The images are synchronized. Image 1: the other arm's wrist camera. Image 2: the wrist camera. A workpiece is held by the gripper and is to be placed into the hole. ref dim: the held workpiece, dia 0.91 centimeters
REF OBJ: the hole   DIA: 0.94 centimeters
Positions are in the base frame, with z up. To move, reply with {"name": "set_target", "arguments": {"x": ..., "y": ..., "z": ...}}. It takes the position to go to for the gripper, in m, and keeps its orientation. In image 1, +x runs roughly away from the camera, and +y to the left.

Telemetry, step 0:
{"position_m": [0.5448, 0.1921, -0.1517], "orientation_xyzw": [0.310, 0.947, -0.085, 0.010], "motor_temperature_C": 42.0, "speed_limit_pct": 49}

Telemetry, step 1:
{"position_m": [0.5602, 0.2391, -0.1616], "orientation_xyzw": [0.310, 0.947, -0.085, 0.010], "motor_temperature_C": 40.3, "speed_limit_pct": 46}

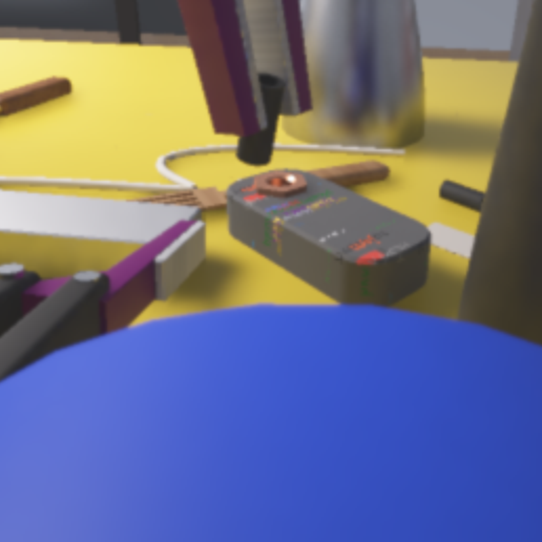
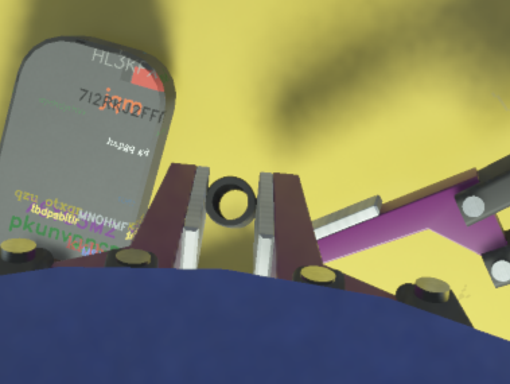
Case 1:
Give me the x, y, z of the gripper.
[0.5602, 0.2391, -0.1616]

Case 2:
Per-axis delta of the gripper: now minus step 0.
[0.0154, 0.0470, -0.0099]
